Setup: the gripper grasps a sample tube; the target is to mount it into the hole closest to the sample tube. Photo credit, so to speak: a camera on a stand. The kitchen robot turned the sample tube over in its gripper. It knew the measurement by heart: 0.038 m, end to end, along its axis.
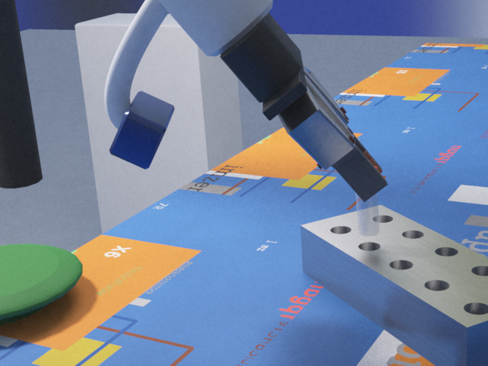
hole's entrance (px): (369, 246)
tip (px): (369, 233)
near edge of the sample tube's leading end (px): (369, 236)
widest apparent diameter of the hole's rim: 22 px
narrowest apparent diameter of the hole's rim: 9 px
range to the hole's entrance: 49.8 cm
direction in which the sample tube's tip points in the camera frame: [0.12, 0.95, 0.27]
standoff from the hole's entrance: 0.0084 m
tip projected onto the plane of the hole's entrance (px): (369, 246)
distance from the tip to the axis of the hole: 0.0003 m
